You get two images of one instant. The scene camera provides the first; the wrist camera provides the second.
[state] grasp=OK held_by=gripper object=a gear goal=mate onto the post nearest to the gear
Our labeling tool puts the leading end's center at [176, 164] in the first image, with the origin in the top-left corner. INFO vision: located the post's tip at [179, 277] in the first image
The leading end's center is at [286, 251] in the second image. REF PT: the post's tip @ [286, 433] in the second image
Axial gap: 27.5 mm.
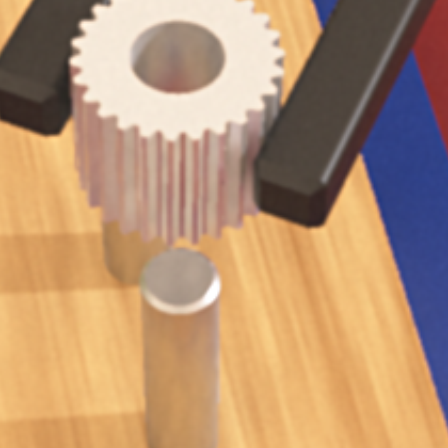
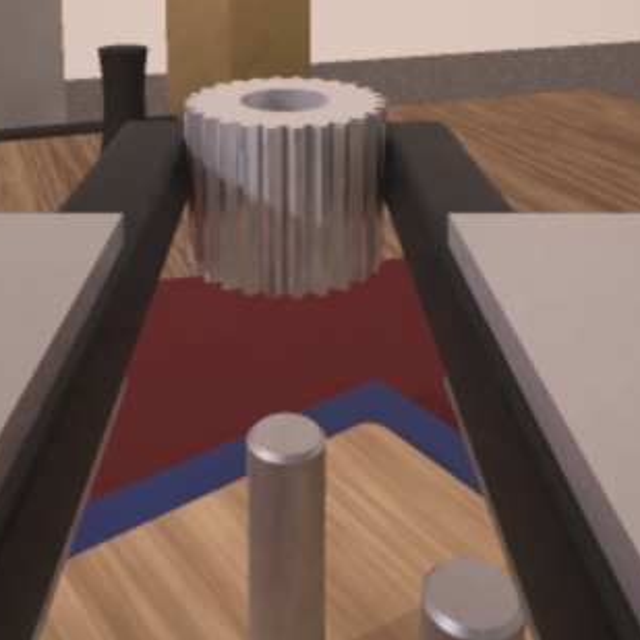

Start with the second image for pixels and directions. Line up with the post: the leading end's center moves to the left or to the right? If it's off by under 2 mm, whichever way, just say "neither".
neither
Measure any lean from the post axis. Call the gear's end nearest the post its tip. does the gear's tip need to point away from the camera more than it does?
no
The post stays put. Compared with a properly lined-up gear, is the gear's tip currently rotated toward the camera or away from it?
The tip is rotated 2° away from the camera.
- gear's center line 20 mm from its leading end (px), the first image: [177, 67]
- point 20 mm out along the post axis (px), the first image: [178, 195]
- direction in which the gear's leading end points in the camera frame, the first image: [0.01, 0.59, 0.81]
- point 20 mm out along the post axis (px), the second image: [286, 303]
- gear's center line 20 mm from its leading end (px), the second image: [285, 114]
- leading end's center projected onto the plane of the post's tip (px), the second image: [286, 432]
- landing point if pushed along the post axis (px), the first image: [178, 278]
